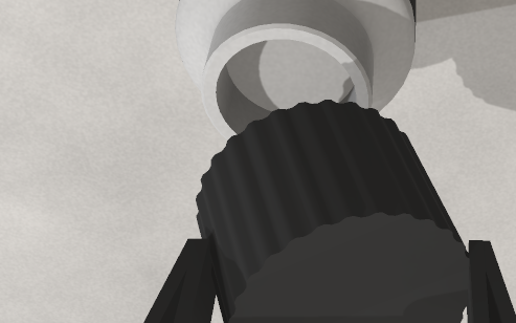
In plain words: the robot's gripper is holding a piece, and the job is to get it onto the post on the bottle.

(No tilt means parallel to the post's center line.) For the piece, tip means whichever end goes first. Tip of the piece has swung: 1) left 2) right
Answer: 1

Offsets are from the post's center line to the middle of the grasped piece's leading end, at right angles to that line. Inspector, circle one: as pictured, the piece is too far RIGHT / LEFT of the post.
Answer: Right

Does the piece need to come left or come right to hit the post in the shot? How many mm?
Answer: Left, 5 mm

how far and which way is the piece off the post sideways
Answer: 5 mm right

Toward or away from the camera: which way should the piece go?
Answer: Toward the camera

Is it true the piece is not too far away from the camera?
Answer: No

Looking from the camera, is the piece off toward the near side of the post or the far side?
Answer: Far side
